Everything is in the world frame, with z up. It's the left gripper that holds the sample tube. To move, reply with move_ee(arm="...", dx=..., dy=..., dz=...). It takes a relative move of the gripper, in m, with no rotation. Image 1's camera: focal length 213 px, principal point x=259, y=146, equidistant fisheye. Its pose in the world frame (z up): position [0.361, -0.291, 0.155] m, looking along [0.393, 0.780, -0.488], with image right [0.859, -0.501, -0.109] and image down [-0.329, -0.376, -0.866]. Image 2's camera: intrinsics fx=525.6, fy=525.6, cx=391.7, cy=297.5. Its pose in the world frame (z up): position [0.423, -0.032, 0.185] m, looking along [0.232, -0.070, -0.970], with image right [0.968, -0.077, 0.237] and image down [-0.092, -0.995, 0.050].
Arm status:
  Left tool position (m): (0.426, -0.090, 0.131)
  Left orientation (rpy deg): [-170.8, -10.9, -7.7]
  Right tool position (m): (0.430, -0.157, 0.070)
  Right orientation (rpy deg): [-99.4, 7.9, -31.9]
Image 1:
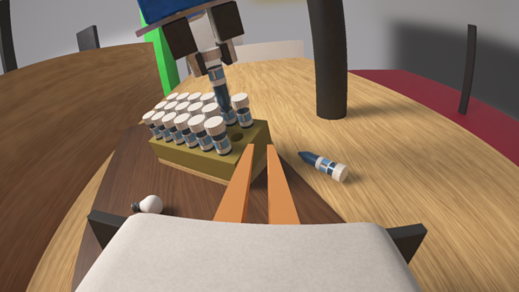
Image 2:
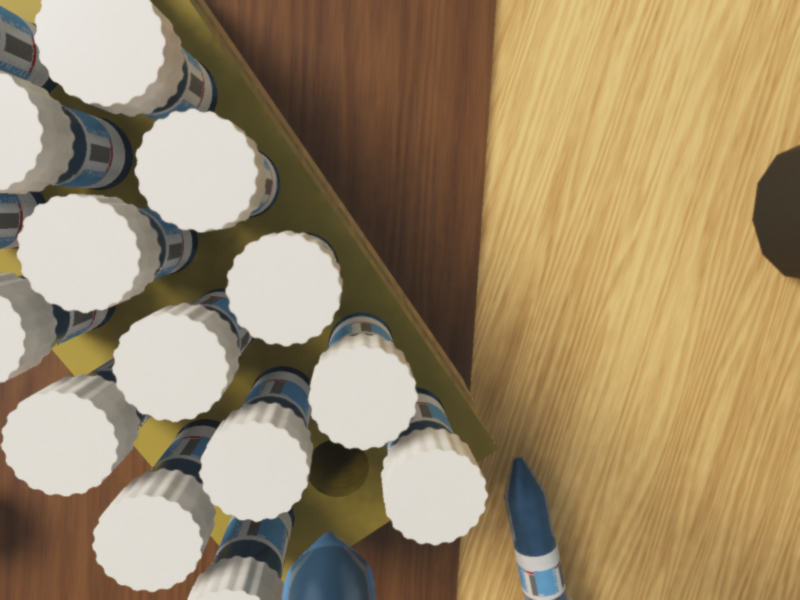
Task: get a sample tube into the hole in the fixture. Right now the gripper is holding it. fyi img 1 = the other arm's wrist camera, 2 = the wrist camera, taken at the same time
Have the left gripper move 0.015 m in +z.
move_ee(arm="left", dx=0.000, dy=0.000, dz=0.015)
